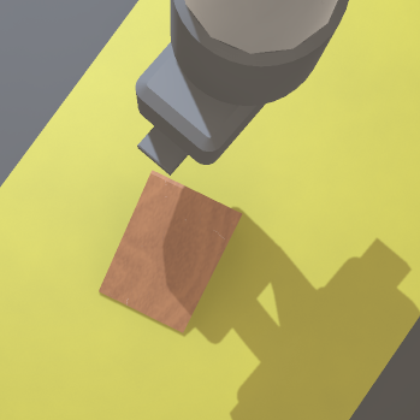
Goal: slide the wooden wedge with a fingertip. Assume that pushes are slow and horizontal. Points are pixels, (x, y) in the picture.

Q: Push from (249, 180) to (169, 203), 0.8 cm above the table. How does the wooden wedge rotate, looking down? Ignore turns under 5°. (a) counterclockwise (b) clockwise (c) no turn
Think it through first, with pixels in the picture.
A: In the picture, it goes mostly left.
The center of mass is at (176, 238).
The push's line passes above the center of mass.
Pushing left, above the center of mass, turns it counterclockwise.
Answer: a
